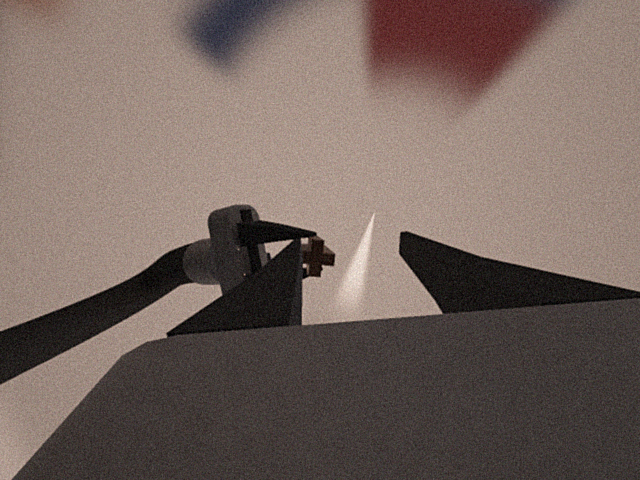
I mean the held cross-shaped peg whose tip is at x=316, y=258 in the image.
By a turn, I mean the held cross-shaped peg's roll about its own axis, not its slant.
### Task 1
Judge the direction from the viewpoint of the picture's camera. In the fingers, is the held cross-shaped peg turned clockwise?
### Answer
yes
